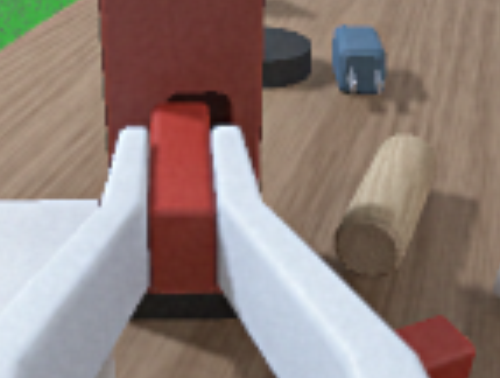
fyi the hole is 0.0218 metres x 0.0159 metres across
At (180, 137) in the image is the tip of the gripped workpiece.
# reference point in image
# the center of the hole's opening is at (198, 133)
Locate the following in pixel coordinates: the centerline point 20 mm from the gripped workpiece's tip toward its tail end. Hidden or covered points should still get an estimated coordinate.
(181, 180)
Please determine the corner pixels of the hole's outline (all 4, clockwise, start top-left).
(163, 92), (232, 91), (231, 172), (166, 174)
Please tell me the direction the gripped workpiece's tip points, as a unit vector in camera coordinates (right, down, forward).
[-0.01, -0.50, 0.87]
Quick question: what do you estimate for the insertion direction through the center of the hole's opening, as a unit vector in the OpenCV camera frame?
[-0.01, -0.50, 0.87]
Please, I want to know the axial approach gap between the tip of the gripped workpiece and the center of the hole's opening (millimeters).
2 mm
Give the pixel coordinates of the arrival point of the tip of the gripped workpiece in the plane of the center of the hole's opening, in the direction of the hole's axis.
(180, 133)
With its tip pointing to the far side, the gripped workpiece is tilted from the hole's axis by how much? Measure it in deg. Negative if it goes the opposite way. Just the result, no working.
0.0
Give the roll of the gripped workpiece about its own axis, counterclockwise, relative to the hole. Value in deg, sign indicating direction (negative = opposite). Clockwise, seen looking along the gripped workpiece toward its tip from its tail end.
0.0
